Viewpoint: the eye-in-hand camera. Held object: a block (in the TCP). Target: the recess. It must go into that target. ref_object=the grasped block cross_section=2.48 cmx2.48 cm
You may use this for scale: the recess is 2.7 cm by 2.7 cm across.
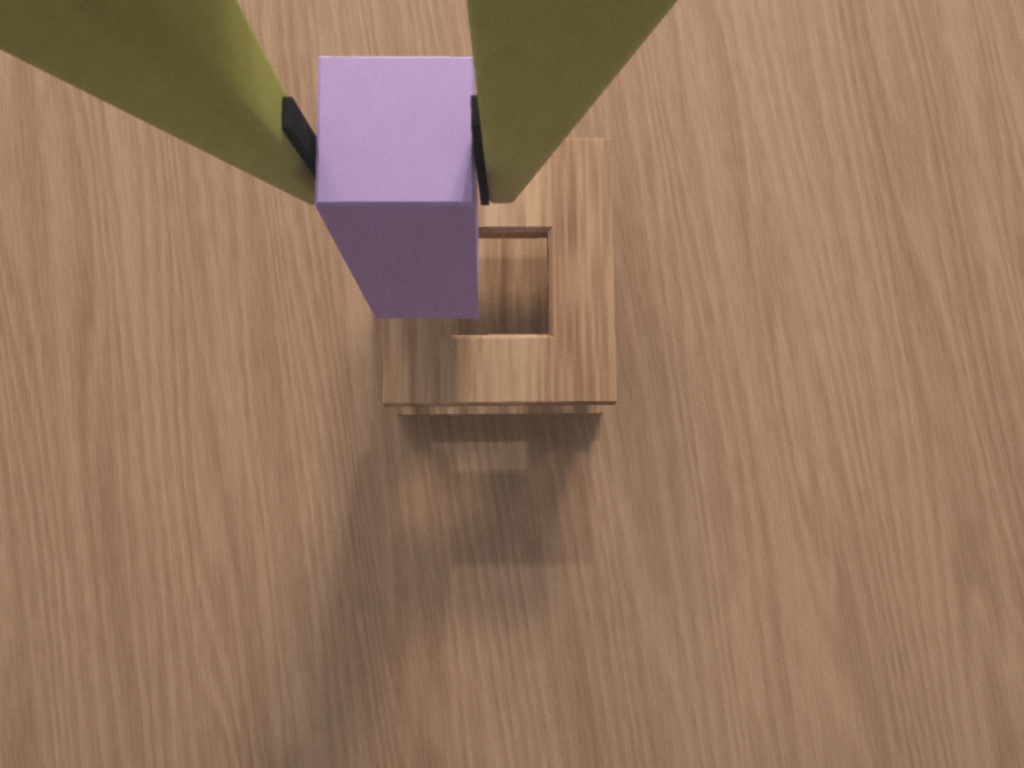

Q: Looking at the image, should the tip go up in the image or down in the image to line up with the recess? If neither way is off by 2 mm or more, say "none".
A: none
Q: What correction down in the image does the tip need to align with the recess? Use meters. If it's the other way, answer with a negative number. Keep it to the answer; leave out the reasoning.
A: 0.000
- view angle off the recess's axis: 13 degrees
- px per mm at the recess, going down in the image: 3.8
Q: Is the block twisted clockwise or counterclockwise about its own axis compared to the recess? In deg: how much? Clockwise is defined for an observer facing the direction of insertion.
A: 0 degrees
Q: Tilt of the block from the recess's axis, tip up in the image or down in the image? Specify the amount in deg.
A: down, 2 degrees
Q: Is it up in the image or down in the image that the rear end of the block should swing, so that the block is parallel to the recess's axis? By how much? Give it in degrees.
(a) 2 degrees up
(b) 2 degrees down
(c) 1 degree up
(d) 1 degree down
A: b
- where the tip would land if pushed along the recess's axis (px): (431, 280)
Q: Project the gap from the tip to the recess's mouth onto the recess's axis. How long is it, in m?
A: Hard to tell from nearly end-on: roughly 0.005 to 0.030 m. A look from the side would settle it.
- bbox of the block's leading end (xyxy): [378, 222, 476, 317]
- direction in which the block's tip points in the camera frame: [-0.03, 0.15, 0.99]
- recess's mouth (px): (496, 282)
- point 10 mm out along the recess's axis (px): (496, 273)
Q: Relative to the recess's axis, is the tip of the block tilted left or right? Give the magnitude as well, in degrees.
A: left, 1 degree
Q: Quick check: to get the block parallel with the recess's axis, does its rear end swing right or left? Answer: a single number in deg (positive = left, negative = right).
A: 1
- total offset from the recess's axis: 0.017 m
